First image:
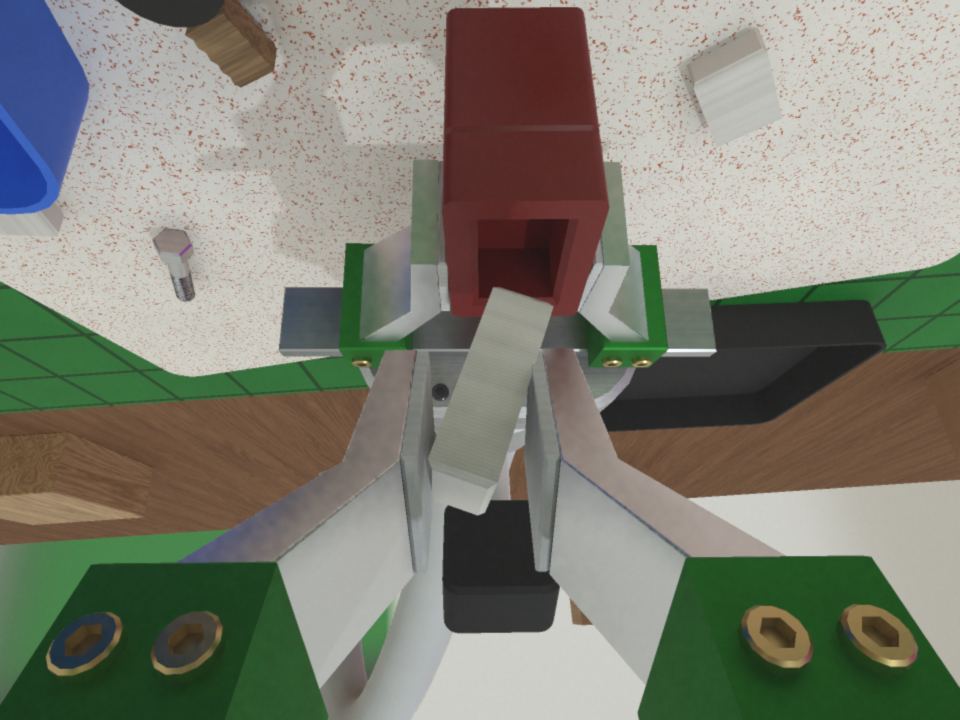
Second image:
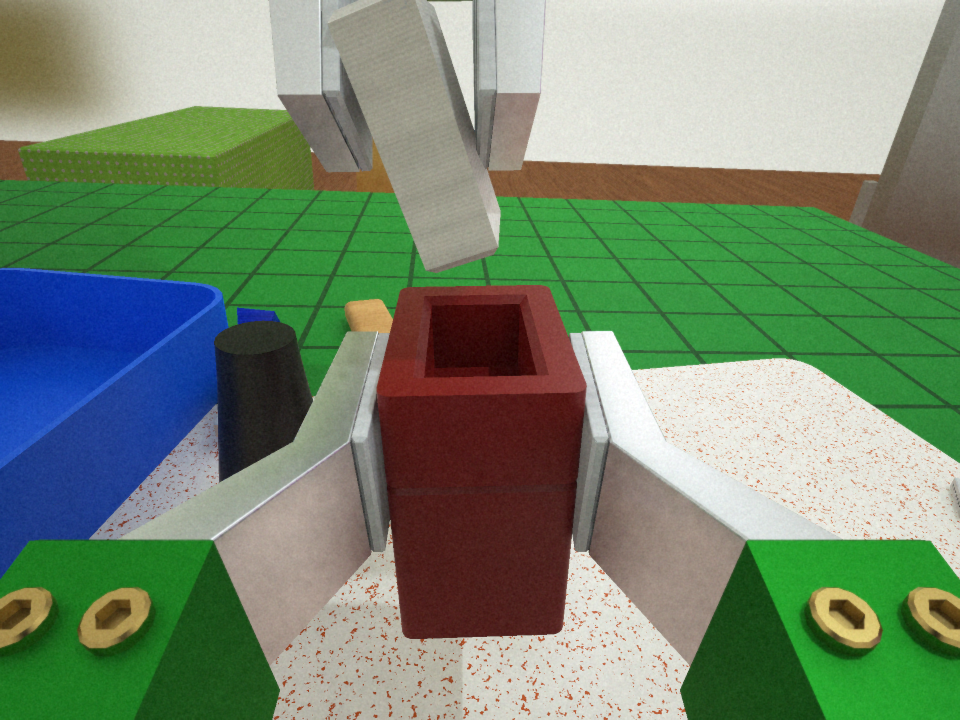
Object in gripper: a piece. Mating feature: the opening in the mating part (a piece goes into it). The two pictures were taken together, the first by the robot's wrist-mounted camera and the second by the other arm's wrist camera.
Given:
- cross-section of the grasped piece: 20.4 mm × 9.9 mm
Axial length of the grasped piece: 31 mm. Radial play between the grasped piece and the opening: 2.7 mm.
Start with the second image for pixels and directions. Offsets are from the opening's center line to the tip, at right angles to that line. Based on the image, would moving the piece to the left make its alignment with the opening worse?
Yes
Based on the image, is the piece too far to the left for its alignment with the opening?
Yes
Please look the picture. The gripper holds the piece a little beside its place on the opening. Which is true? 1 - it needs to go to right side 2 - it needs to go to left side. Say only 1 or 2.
1
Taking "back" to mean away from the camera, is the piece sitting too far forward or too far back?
too far back
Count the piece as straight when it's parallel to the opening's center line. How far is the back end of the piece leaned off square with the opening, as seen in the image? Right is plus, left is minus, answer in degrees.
-19°
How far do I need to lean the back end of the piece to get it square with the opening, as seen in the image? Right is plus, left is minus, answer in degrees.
19°
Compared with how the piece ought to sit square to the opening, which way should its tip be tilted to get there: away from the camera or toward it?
Away from the camera
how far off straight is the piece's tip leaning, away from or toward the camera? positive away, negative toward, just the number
-3°
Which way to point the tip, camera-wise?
Away from the camera.
